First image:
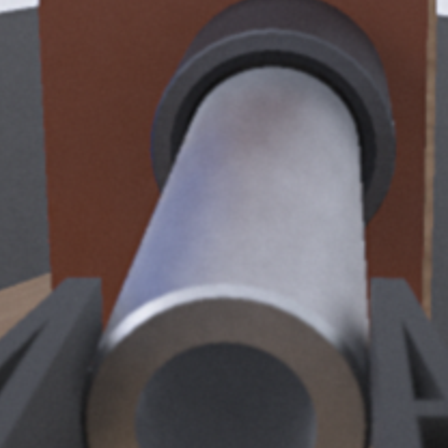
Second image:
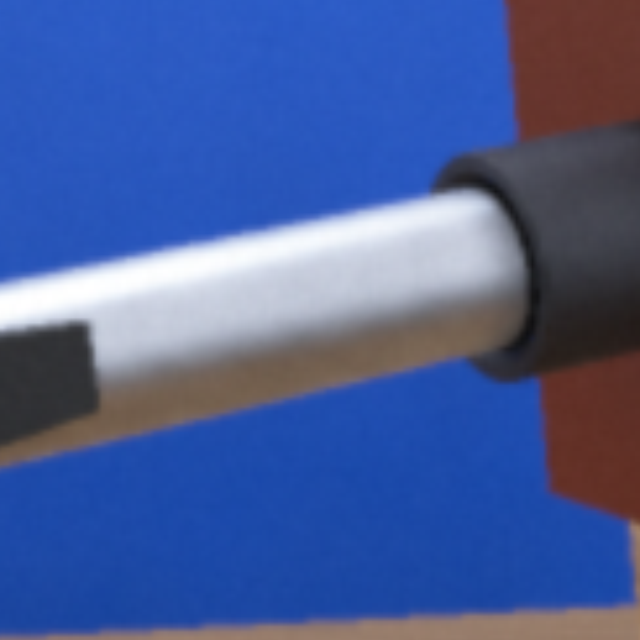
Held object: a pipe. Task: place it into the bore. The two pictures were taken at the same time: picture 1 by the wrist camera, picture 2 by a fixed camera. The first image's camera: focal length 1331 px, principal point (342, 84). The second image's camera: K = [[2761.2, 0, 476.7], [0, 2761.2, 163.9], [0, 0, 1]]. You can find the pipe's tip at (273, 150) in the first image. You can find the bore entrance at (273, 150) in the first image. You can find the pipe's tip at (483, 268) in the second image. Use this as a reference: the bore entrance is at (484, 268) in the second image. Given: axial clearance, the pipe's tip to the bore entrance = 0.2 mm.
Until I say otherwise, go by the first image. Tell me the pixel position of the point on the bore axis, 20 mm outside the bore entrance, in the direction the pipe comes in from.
(265, 195)

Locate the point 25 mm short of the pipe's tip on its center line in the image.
(263, 207)

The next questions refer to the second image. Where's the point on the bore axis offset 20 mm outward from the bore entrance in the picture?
(365, 295)

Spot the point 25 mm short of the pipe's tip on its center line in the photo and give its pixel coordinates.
(333, 301)

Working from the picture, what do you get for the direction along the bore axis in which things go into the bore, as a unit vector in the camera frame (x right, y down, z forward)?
[0.84, -0.17, 0.51]

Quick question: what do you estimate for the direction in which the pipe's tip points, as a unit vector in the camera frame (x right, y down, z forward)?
[0.84, -0.17, 0.51]

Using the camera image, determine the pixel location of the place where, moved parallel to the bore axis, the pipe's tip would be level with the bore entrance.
(484, 268)

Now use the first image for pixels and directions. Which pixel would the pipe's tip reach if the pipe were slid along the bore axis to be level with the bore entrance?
(273, 150)
